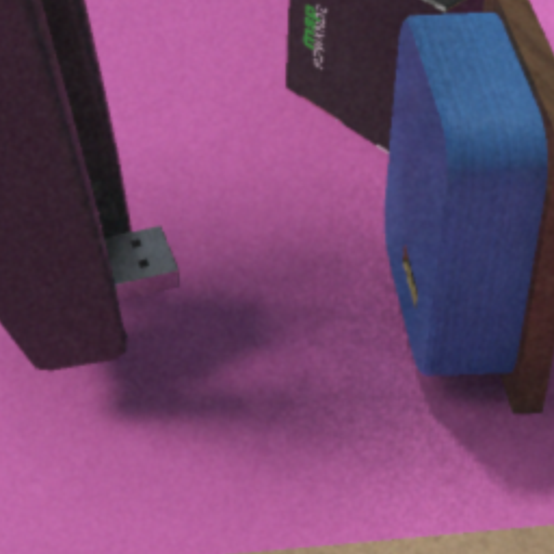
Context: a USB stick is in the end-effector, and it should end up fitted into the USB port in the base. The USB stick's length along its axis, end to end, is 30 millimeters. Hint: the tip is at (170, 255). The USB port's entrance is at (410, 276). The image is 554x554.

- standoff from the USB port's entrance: 0.0433 m
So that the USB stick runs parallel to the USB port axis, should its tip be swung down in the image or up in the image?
down
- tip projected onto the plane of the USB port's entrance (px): (407, 245)
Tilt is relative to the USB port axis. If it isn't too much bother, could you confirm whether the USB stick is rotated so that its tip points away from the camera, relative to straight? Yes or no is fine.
Yes
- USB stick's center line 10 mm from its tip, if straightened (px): (116, 257)
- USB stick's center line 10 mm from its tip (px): (117, 267)
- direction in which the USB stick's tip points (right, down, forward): [0.97, -0.18, 0.17]
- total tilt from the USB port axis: 13°
